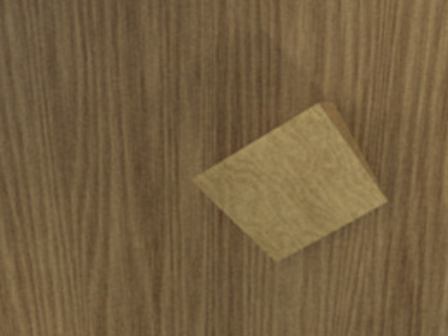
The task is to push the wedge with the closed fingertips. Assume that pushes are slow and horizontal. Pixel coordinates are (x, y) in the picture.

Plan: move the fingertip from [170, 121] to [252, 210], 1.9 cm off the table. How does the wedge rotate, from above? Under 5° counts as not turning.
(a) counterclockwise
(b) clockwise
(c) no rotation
a
